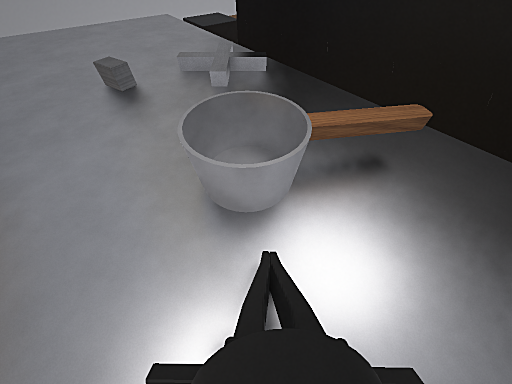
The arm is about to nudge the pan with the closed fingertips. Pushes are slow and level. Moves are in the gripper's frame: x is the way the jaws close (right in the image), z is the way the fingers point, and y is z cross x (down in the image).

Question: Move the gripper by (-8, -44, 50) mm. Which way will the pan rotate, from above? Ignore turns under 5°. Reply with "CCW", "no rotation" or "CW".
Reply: no rotation
